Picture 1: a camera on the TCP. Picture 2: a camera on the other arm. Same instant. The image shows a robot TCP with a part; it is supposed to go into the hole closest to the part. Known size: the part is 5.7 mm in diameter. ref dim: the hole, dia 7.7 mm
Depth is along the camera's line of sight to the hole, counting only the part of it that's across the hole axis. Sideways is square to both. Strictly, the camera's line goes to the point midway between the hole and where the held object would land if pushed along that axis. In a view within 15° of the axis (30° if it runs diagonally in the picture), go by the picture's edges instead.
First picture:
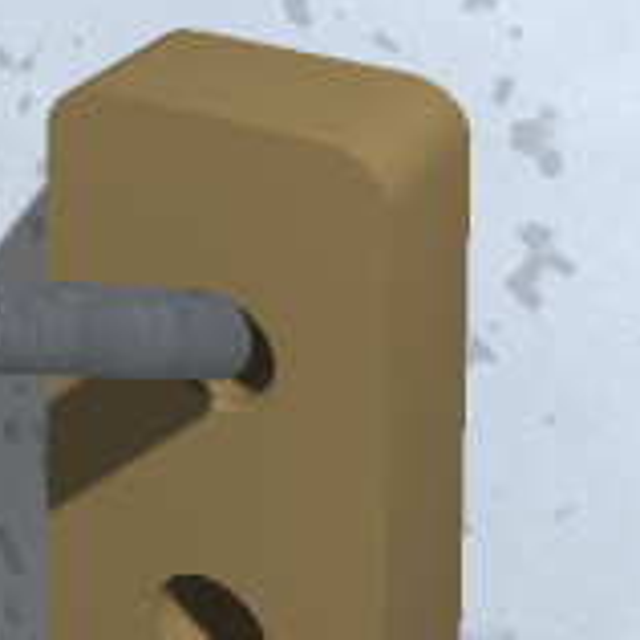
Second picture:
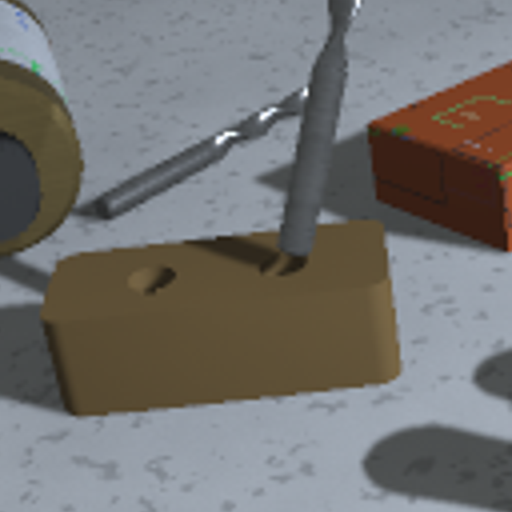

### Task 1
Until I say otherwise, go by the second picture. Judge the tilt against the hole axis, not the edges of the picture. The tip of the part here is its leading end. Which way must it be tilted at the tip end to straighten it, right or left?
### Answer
right

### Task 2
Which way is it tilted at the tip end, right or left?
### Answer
left

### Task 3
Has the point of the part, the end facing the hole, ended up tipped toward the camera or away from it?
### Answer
Toward the camera

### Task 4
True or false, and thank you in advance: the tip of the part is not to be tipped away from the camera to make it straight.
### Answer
False

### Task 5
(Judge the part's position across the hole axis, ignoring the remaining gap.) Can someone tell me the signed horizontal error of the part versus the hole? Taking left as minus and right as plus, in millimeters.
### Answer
+2.3 mm

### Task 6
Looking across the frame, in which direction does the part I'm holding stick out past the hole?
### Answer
To the right.

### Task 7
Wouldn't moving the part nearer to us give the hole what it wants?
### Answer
No

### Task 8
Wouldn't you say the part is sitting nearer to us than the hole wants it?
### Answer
Yes

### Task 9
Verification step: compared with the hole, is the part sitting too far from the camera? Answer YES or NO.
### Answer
NO
